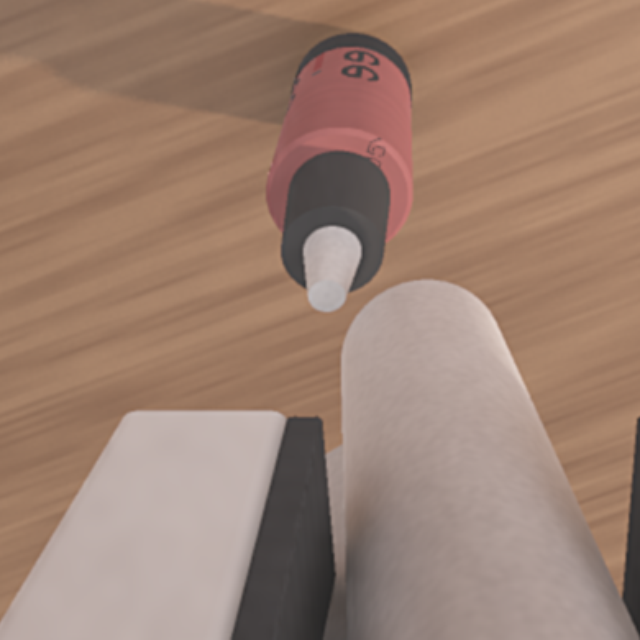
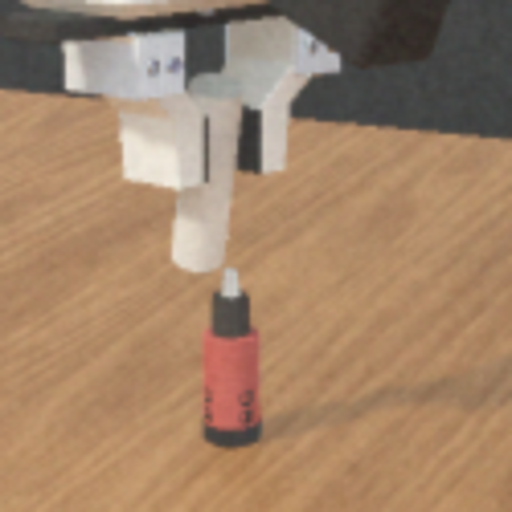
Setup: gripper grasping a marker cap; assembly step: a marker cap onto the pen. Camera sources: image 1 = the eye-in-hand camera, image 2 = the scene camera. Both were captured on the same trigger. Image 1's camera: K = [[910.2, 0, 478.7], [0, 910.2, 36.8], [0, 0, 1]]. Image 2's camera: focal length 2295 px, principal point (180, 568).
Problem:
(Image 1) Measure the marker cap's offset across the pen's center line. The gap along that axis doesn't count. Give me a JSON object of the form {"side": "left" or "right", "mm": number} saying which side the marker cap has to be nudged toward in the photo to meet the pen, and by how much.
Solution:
{"side": "left", "mm": 9.5}
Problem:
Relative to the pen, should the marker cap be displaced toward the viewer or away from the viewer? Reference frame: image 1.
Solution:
Toward the viewer
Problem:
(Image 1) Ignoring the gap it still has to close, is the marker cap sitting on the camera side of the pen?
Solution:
No
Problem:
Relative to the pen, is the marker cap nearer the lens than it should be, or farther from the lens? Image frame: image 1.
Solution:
Farther
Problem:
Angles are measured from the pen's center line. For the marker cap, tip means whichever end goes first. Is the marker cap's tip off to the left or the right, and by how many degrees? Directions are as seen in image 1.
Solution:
The left, 4°
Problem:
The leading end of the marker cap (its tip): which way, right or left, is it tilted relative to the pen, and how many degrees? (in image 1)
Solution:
Left, 4°
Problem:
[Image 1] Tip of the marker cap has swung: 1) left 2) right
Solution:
1
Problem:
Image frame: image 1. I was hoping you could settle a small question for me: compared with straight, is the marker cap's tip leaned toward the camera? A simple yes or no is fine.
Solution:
No
